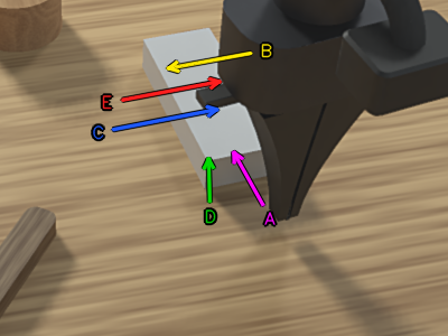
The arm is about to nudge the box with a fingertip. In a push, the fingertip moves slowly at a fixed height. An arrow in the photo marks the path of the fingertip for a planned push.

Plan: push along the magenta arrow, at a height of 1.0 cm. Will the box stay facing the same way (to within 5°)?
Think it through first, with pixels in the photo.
The push goes from [262, 204] to [233, 152].
In the photo, it goes mostly up.
The center of mass is at [207, 103].
The push's line passes through the center of mass.
Pushing up, through the center of mass, slides it with almost no turn.
Answer: Yes.
